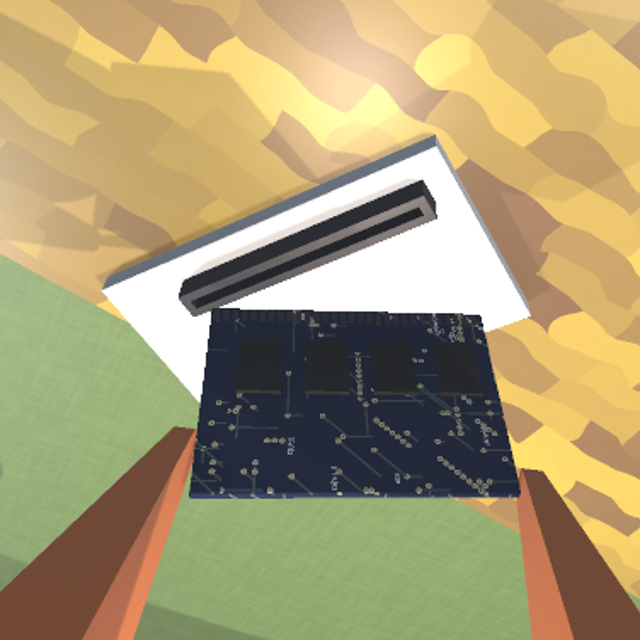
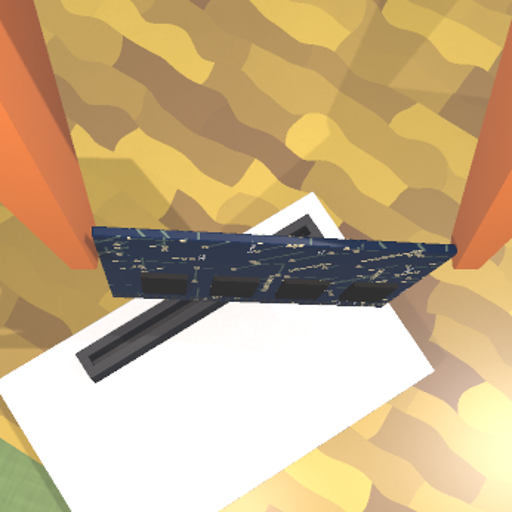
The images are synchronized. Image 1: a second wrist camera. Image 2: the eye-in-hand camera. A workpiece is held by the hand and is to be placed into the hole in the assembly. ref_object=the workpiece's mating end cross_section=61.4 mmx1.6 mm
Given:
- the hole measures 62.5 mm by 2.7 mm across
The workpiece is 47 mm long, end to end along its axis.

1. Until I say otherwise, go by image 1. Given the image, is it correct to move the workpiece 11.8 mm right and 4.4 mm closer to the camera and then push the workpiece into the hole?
Not yet. That move goes the wrong way. Swing the workpiece's tail end 5° left and 4° closer to the camera, pivoting on its leading end. Twist it 33° counterclockwise, as seen from its tail end. Move the workpiece 11.8 mm left and 4.4 mm closer to the camera. Then slide it straight in.
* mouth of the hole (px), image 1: (302, 260)
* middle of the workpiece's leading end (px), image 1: (348, 312)
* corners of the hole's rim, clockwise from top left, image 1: (190, 301), (418, 206), (424, 215), (196, 308)
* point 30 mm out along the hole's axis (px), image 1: (289, 349)
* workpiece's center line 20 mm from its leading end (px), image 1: (352, 382)
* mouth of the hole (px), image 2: (201, 293)
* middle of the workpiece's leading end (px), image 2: (250, 299)
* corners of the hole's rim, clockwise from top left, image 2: (87, 356), (305, 224), (311, 233), (93, 365)
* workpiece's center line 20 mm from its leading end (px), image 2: (261, 278)
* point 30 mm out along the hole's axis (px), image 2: (194, 251)
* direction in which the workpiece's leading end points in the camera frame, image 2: [-0.14, 0.08, 0.99]
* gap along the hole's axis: 11.9 mm
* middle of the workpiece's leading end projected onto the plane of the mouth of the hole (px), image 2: (249, 313)
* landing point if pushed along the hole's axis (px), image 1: (350, 279)

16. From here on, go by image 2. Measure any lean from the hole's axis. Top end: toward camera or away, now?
toward
